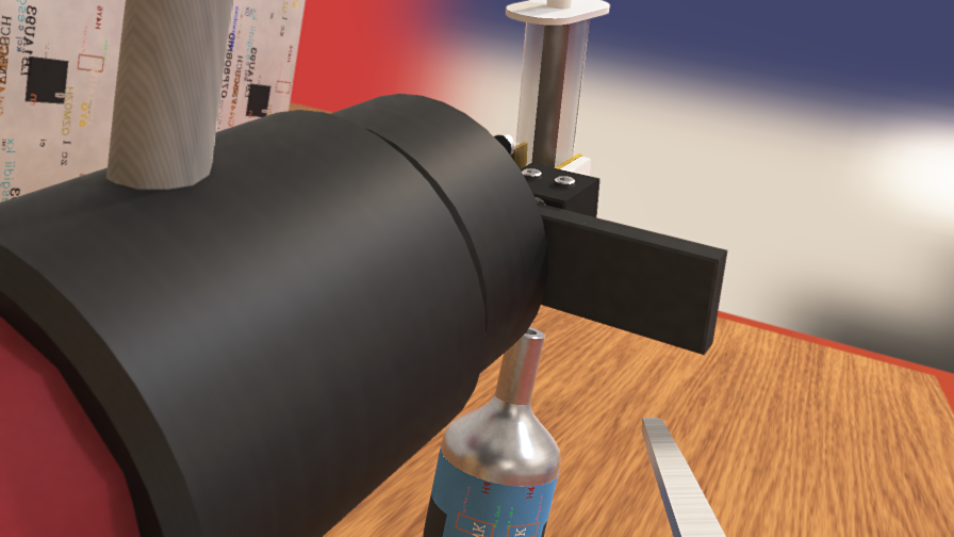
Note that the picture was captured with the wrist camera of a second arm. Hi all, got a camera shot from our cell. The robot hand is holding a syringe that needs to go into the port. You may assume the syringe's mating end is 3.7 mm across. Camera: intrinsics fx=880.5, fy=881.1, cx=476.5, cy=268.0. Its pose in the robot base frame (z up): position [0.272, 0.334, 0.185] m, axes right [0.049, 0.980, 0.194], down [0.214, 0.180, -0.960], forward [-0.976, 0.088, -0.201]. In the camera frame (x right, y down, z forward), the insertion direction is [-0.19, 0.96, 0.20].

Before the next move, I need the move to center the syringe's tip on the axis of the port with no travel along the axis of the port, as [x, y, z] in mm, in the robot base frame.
[-1.0, 0.6, 0.0]

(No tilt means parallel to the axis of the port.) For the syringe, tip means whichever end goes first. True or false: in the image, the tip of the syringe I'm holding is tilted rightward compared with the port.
True

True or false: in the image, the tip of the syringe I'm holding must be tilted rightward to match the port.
False

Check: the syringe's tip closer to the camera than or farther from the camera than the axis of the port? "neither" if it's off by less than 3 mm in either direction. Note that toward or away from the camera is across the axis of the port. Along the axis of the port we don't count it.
neither

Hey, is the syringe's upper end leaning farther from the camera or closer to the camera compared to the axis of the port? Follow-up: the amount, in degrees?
17 degrees closer

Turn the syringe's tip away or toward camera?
toward

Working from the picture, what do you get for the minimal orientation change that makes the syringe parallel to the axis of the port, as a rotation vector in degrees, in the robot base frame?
[-8, -16, 0]

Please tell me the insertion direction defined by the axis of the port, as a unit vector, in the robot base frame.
[0.00, 0.00, -1.00]

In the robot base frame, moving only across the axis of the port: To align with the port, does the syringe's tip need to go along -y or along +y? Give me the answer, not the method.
+y

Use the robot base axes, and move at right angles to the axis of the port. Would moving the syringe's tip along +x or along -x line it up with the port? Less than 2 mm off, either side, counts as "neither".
neither
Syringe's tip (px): (526, 325)
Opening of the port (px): (527, 331)
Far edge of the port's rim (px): (527, 328)
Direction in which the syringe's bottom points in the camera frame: [-0.06, 0.88, 0.47]
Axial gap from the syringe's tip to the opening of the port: 1.9 mm
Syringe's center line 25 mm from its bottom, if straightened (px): (545, 241)
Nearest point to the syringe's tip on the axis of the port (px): (528, 324)
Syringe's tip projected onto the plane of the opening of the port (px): (525, 331)
